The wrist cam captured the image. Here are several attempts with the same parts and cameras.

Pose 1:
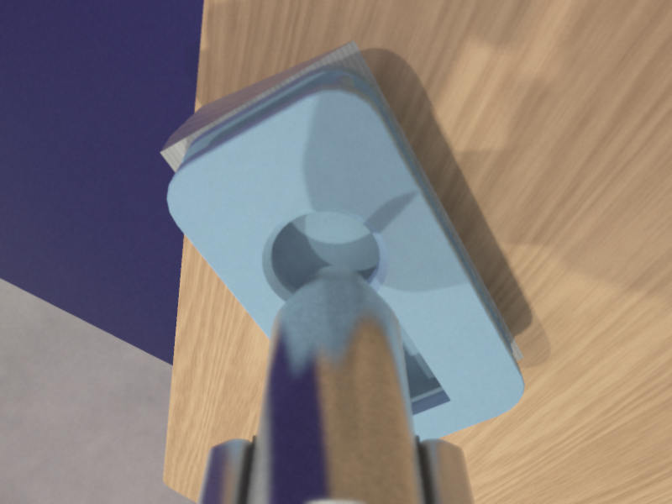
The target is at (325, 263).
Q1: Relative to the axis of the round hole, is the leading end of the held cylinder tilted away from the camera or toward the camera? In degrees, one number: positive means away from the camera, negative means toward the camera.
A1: 0

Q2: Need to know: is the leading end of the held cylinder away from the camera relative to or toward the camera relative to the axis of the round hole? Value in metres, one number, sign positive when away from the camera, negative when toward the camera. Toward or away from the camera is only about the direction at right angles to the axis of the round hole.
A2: 0.000

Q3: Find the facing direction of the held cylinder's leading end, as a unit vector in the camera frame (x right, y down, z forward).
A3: [0.00, -0.53, 0.85]

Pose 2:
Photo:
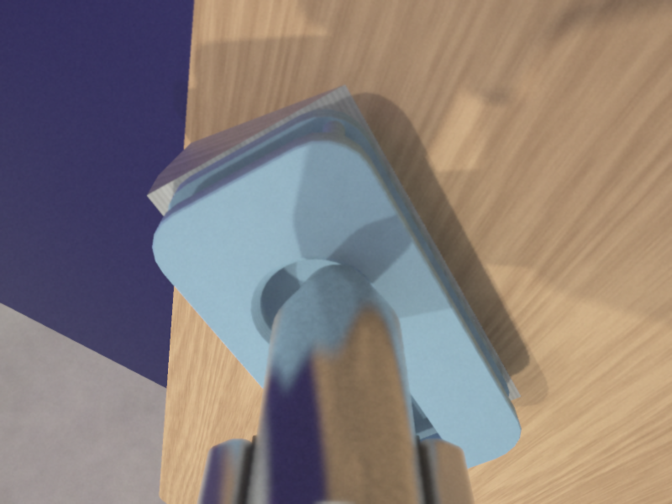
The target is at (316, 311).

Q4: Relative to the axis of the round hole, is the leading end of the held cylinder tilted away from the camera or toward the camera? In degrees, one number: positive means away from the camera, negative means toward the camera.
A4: 0

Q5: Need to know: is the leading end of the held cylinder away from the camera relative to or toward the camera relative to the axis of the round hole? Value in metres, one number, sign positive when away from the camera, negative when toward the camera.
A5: -0.008

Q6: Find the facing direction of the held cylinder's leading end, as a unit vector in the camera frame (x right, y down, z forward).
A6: [0.00, -0.53, 0.85]

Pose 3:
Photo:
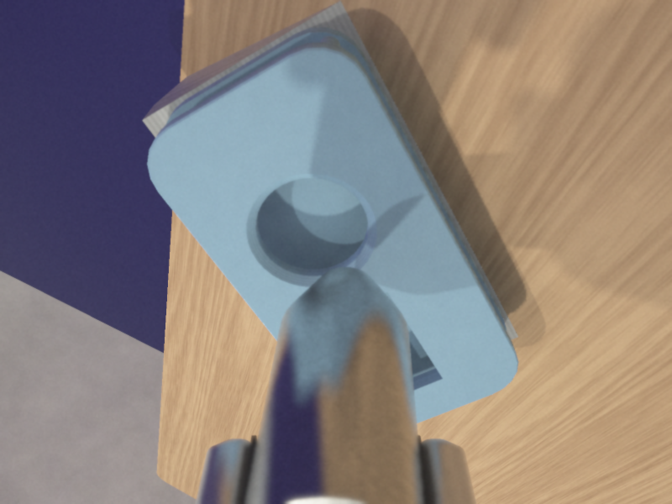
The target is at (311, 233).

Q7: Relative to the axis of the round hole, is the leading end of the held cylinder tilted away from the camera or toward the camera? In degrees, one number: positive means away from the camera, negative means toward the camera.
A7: 0

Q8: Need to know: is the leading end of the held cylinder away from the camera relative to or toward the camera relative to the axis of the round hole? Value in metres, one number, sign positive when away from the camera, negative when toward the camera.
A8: +0.009

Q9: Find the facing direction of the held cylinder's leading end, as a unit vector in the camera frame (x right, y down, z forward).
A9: [0.05, -0.52, 0.85]

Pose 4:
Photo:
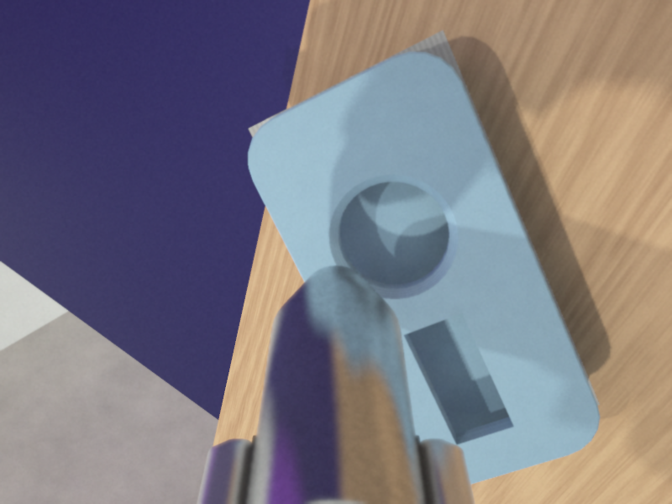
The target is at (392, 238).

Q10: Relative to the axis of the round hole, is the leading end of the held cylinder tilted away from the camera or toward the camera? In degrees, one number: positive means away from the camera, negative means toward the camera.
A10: -12

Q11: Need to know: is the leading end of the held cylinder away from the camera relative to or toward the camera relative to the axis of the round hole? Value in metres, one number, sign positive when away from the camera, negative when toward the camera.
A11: +0.013

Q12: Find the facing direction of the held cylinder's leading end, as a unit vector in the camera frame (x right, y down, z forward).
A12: [0.00, -0.53, 0.85]

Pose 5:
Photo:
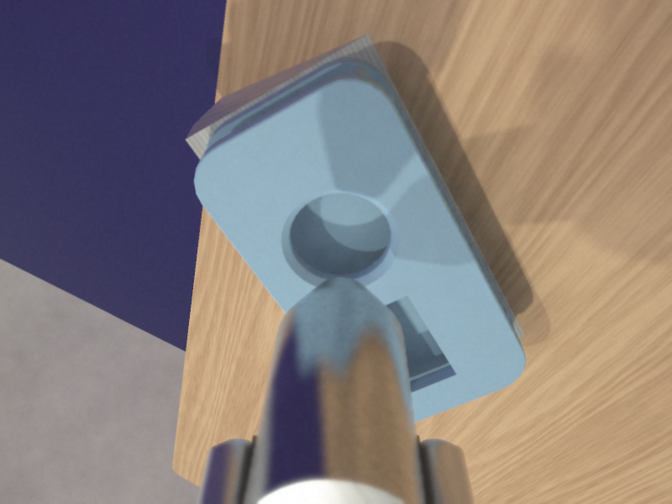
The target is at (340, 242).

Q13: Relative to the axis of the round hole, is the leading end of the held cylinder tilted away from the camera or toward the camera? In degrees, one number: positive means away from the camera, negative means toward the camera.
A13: +5

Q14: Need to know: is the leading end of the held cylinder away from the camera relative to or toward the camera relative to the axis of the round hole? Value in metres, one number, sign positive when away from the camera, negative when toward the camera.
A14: +0.002

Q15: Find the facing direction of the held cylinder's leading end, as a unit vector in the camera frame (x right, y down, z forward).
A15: [0.02, -0.45, 0.89]

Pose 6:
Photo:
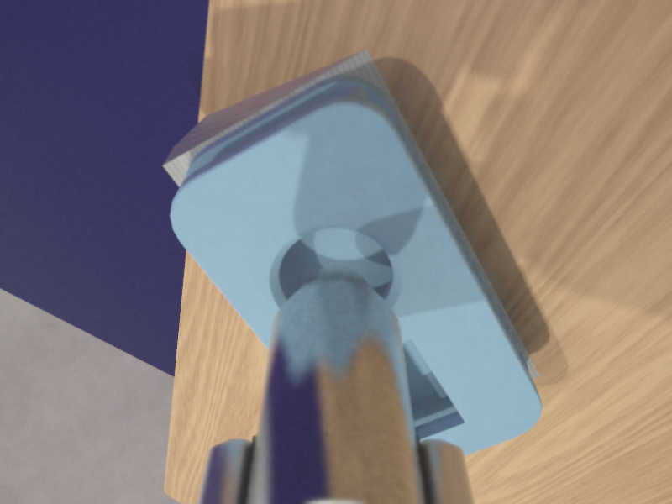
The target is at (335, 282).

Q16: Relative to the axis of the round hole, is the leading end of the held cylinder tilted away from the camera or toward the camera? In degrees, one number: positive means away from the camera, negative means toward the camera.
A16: 0

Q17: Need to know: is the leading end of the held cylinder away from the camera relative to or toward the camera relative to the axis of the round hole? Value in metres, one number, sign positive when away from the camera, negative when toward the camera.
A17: 0.000

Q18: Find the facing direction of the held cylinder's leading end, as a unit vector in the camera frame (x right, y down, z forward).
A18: [0.00, -0.53, 0.85]

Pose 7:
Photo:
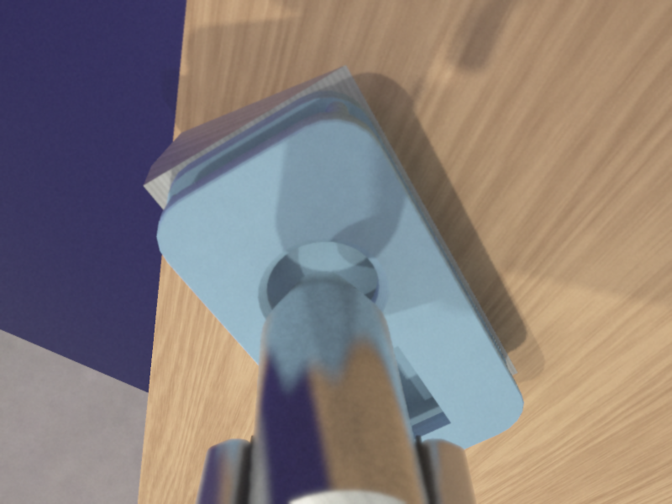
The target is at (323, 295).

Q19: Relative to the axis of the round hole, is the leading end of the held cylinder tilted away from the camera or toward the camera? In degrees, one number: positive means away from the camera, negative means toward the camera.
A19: +2

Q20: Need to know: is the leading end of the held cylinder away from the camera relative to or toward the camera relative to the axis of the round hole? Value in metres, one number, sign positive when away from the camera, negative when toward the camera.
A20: -0.002

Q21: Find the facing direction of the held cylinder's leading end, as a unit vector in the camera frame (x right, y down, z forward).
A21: [-0.06, -0.49, 0.87]

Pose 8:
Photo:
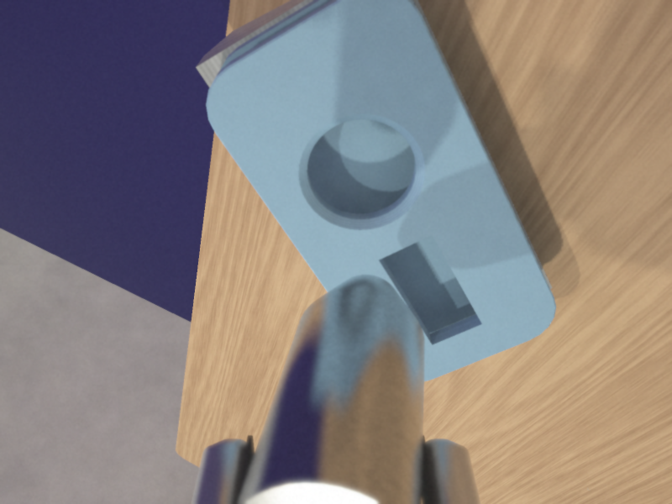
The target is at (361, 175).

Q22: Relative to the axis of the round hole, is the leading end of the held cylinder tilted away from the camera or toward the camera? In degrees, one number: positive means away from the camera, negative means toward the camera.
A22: +4

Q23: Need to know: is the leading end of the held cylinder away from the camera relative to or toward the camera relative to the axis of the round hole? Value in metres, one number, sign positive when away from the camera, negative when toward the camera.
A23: +0.021

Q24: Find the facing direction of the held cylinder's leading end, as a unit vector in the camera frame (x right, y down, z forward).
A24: [0.14, -0.47, 0.87]
